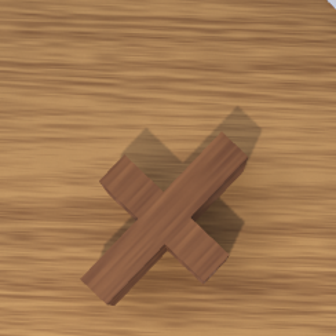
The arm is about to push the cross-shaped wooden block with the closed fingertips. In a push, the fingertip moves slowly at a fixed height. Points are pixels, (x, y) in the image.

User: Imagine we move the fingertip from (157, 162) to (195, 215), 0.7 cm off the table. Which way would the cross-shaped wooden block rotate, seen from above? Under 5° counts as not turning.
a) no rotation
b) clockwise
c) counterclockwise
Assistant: b
